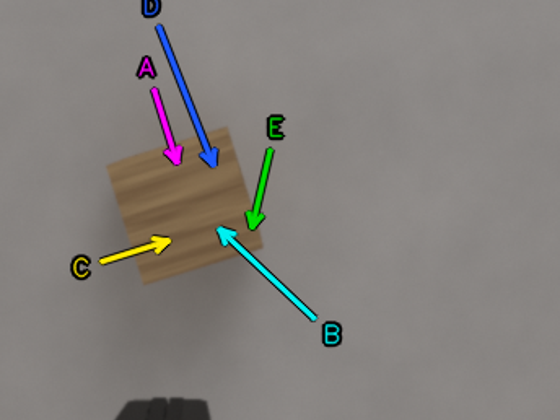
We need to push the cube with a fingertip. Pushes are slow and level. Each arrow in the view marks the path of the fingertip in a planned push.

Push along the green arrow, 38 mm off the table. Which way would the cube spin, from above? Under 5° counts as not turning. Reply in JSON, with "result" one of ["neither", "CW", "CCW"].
{"result": "CW"}

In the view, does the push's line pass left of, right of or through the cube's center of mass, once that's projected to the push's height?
Right of it

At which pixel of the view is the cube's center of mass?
(188, 200)

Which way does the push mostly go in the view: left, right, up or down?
down

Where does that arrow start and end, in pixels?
From (270, 150) to (252, 227)
